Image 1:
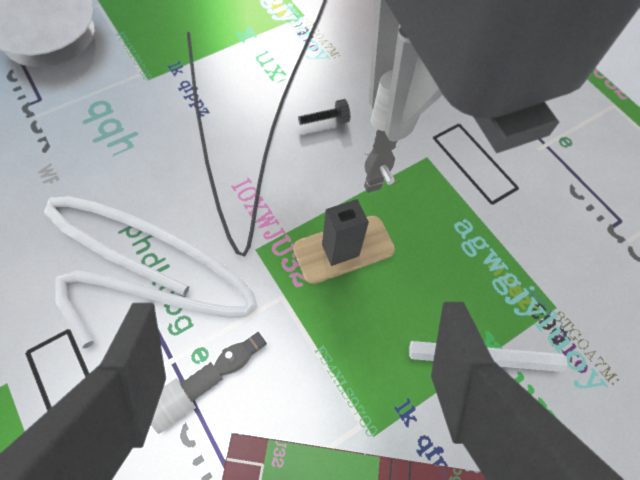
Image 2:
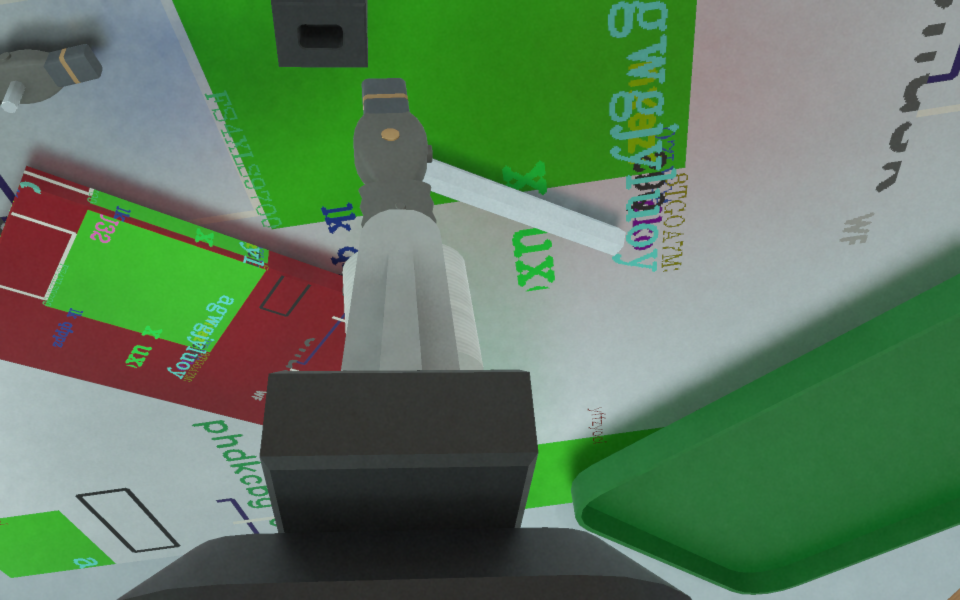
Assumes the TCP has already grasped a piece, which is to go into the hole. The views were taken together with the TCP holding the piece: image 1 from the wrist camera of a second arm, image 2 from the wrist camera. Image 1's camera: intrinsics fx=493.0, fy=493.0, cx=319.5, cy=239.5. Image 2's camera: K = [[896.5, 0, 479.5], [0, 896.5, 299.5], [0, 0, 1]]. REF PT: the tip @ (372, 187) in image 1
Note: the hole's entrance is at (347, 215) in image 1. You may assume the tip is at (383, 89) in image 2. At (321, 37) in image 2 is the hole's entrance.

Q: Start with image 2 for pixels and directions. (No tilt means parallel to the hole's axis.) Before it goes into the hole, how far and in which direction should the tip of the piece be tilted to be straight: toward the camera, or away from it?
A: 3° toward the camera

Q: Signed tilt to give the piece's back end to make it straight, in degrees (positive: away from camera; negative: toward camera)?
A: +3°

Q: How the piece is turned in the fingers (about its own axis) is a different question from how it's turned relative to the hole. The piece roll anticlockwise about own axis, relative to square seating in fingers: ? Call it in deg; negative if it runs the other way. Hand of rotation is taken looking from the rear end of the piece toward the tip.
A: 0

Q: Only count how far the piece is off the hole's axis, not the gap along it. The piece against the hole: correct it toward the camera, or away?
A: away

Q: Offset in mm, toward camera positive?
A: 2 mm

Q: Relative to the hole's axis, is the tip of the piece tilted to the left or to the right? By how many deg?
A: left, 3°

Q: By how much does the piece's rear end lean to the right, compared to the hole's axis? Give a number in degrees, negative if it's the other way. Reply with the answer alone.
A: 3
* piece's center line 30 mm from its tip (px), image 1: (385, 142)
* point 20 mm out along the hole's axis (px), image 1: (351, 192)
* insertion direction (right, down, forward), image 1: [-0.04, 0.44, 0.90]
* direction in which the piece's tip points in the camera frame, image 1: [-0.07, 0.49, 0.87]
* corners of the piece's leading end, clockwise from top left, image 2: (361, 78), (405, 77), (405, 99), (362, 100)
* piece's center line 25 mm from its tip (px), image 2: (394, 184)
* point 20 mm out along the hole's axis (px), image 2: (317, 106)
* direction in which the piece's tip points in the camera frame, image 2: [-0.14, -0.73, 0.67]
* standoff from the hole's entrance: 17 mm
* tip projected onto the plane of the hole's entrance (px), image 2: (382, 32)
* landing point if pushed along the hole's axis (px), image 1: (367, 206)
